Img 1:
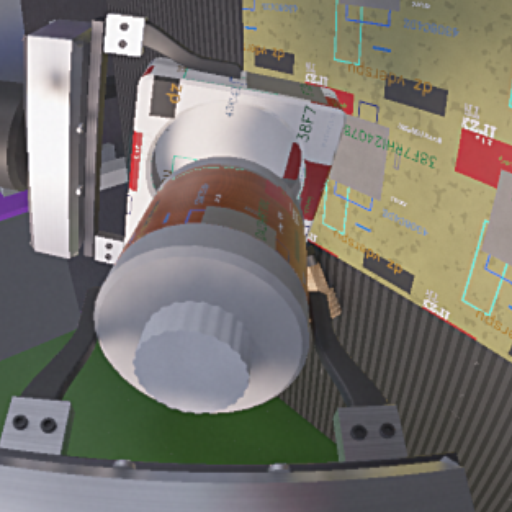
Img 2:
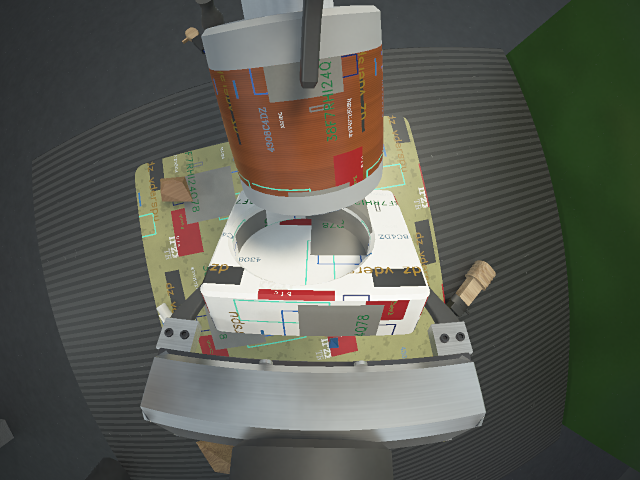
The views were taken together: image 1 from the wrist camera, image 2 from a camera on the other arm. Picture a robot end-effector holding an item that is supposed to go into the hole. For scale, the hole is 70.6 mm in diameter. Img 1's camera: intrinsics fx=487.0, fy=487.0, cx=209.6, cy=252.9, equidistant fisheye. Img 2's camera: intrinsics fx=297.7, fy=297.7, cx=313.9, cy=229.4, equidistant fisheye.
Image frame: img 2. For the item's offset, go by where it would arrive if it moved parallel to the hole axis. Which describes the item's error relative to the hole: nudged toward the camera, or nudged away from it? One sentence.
It's nudged away from the camera.
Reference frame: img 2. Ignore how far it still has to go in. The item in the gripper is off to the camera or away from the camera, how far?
Away from the camera, 1.1 mm.
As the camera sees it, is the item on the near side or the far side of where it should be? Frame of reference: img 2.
the far side
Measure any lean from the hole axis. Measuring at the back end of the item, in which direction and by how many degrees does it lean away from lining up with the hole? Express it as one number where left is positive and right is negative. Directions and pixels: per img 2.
+6.7°
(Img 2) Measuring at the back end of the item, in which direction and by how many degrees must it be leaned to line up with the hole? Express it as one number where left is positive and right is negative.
-6.7°
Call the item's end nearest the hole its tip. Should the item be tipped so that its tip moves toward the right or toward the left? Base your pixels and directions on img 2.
Its tip should move toward the left.
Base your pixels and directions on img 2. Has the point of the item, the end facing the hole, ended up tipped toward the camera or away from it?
Away from it
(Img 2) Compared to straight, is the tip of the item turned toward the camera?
No
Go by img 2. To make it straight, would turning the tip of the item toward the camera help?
Yes
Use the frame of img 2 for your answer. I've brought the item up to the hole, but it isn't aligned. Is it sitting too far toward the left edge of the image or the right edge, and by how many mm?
The right edge, 5.5 mm
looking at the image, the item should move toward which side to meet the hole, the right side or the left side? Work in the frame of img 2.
the left side
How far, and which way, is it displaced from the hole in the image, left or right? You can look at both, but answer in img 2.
5.5 mm right
